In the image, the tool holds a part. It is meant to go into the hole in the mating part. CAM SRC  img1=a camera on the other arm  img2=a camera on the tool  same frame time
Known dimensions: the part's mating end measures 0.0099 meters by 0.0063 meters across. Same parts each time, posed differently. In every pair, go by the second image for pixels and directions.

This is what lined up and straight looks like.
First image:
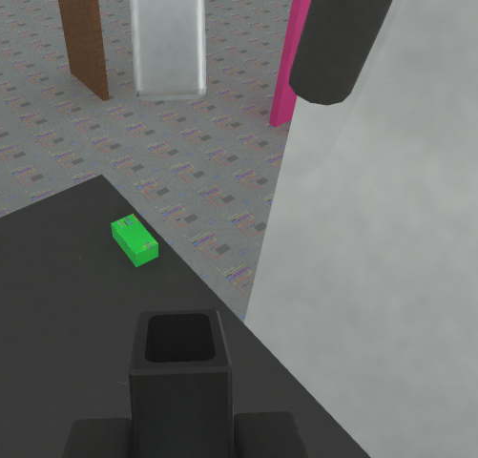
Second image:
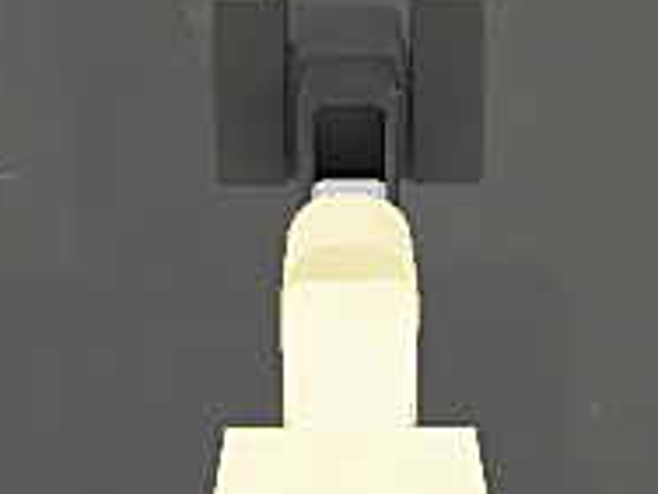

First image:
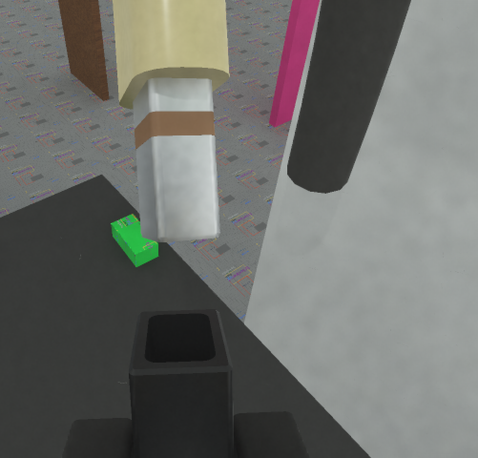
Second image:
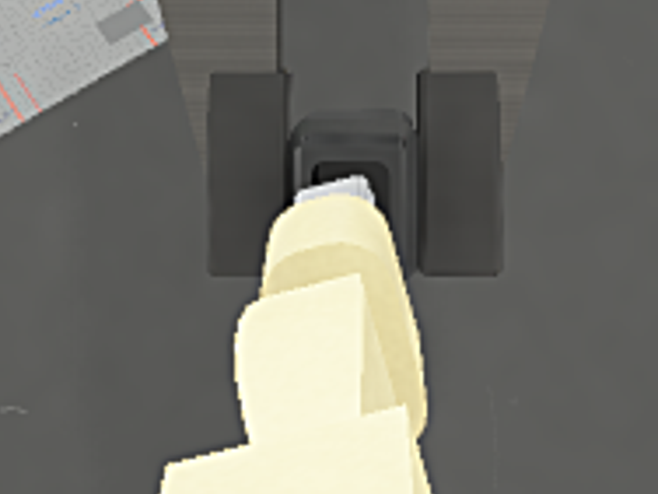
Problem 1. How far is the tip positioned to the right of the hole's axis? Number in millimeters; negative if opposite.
-0.2

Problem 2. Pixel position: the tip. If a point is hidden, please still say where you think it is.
(344, 235)

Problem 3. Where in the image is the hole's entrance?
(350, 219)
